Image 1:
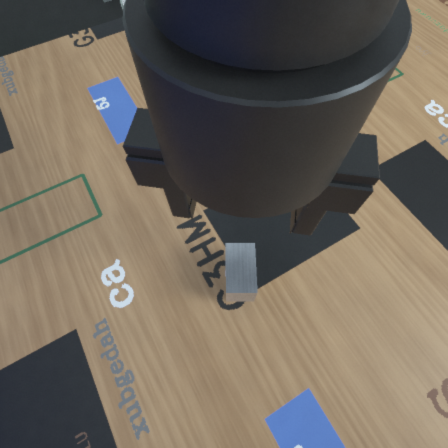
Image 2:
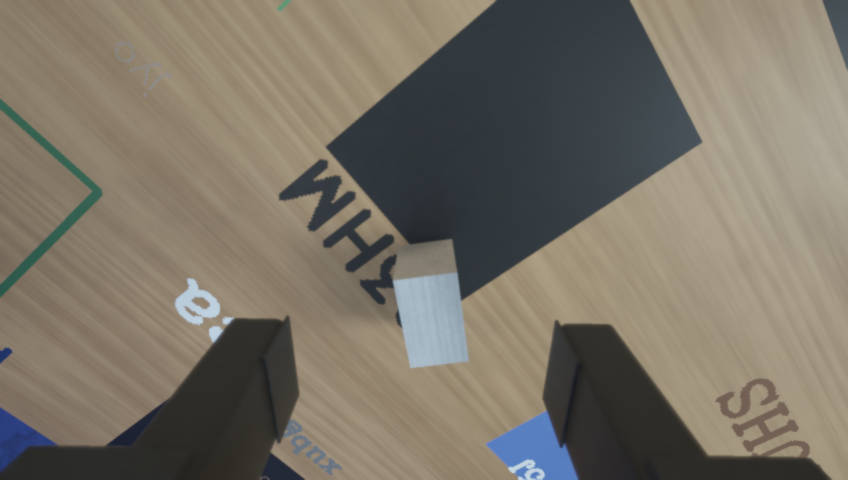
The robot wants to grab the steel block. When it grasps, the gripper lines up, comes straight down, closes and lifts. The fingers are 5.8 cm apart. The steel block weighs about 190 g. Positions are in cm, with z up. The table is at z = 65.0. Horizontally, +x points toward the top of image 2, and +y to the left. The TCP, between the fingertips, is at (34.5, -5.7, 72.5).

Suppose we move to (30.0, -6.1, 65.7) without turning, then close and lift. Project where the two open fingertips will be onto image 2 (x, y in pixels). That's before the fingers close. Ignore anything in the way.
(365, 338) and (501, 341)

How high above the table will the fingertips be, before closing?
0.7 cm

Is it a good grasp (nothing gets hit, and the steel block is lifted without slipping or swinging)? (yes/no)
yes

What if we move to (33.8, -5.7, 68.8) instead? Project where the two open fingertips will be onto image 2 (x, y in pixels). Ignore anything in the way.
(332, 298) and (512, 301)

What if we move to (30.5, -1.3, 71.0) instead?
(182, 430) and (374, 433)
